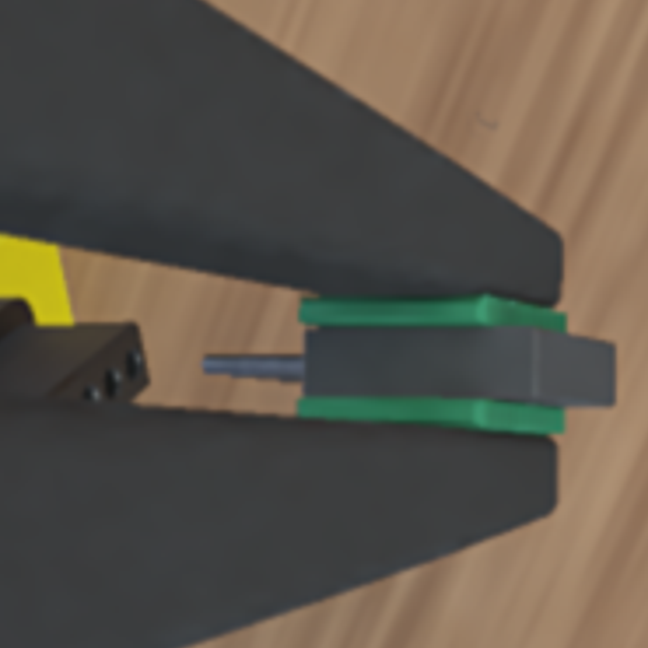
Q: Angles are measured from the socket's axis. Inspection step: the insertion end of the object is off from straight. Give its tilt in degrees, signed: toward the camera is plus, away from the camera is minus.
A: -5.0°

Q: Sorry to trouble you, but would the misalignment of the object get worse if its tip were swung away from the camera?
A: Yes

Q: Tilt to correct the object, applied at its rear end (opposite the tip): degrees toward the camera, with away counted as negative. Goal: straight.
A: -5.0°

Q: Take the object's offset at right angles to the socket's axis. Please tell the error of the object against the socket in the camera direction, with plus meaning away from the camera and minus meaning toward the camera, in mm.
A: +2.5 mm

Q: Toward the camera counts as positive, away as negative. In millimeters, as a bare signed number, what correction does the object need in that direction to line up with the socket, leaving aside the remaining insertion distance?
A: 2.5

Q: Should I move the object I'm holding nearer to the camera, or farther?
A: I should move it nearer.

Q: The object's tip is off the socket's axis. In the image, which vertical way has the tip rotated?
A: Up

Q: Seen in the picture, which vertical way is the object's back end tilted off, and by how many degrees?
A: Down, 1.7°

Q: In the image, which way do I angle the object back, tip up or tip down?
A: Tip down

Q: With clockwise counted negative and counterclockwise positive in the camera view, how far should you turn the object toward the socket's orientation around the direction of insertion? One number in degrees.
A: +23.6°

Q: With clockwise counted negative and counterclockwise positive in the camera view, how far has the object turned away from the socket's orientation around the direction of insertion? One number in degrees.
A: -23.6°

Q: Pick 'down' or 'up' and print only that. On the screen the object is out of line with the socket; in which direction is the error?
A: up

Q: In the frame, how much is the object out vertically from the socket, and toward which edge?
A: 1.3 mm, toward the top edge

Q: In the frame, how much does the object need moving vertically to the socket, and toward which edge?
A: 1.3 mm, toward the bottom edge
